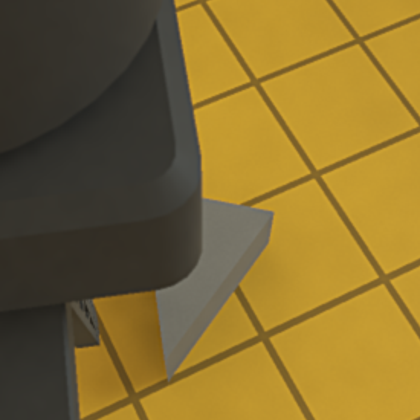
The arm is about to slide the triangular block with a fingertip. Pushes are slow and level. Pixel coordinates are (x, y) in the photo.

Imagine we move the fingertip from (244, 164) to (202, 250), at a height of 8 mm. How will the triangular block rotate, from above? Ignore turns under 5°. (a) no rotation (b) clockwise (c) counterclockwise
a
